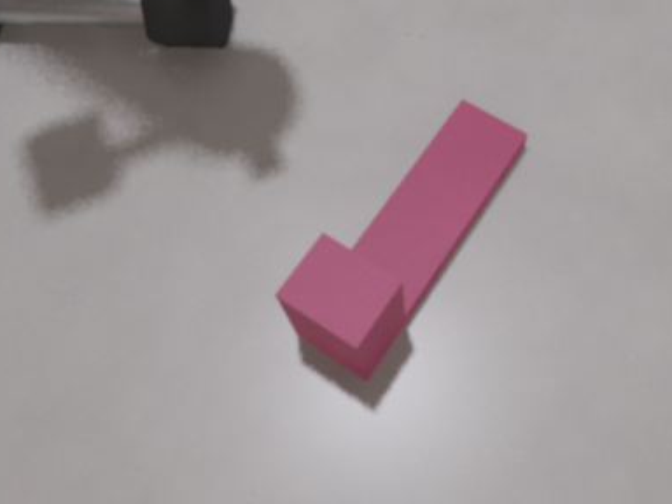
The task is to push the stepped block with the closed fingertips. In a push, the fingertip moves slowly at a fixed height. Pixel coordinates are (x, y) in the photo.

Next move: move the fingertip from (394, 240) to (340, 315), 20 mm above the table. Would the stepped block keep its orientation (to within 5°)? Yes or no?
Yes
